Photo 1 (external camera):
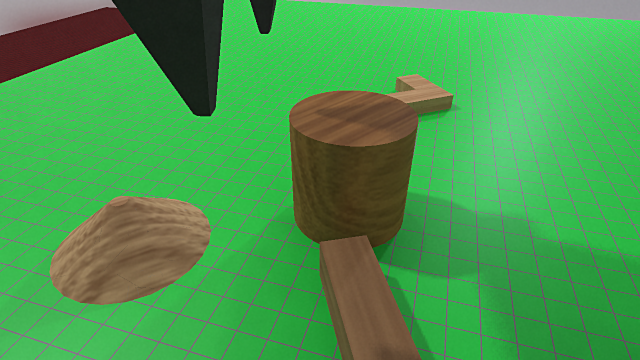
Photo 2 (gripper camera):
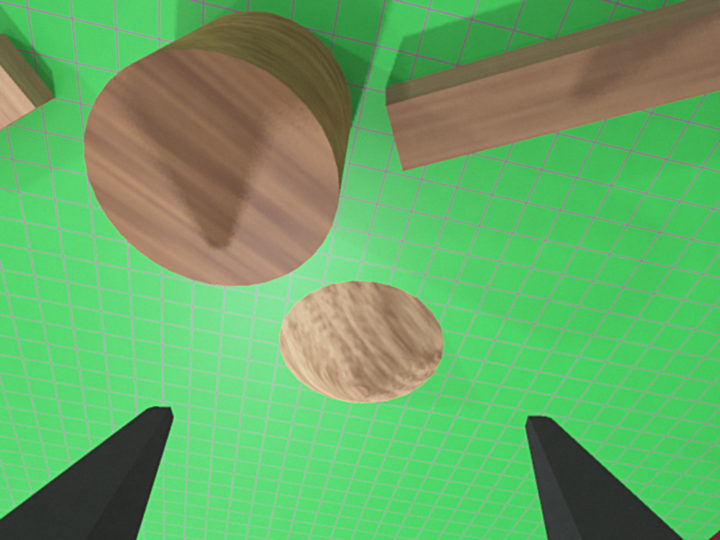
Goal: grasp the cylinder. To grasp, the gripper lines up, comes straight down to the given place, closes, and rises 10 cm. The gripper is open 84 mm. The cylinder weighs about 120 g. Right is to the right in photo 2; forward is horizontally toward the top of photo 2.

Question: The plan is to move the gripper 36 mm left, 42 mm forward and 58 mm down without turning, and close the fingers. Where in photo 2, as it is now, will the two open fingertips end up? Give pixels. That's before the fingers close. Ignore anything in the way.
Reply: (90, 151) and (378, 152)

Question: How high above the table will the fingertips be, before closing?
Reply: 39 mm

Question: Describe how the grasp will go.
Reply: It's held firmly, and lifts cleanly.

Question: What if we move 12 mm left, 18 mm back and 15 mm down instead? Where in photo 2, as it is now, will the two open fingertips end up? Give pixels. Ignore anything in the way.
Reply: (161, 411) and (457, 418)

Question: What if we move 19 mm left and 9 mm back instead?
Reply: (103, 433) and (439, 442)
